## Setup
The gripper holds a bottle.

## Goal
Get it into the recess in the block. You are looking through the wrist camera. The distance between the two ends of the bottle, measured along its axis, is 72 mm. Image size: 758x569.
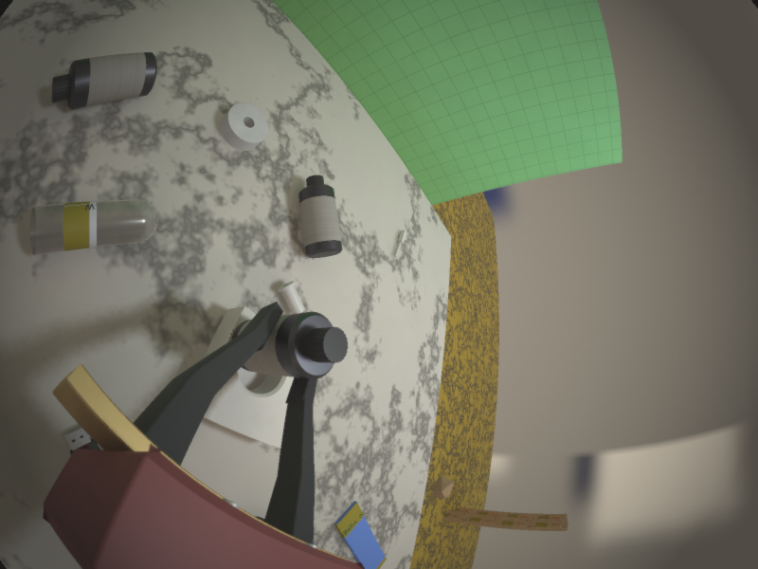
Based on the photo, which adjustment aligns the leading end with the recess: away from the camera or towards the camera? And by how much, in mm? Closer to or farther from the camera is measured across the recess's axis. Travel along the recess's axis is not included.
away, 10.0 mm

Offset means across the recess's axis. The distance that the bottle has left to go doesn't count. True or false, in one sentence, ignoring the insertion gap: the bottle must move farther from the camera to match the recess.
True, it must move farther from the camera.

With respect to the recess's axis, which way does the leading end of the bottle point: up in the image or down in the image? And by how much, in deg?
0°

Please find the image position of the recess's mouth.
(263, 366)

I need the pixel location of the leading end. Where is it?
(252, 345)

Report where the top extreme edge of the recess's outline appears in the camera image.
(264, 337)

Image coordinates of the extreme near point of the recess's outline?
(238, 365)

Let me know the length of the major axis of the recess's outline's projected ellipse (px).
57 px

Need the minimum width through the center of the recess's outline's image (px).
47 px

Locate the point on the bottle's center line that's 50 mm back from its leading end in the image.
(303, 345)

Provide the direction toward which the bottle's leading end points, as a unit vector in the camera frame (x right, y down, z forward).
[-0.83, 0.14, 0.54]

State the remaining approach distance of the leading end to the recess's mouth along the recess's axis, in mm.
1.7 mm

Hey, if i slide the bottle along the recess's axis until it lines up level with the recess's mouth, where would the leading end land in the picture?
(250, 345)

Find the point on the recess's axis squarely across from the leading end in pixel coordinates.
(264, 366)

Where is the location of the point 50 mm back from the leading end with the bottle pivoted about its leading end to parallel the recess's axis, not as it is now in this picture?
(303, 345)

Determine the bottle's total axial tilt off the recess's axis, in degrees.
0°
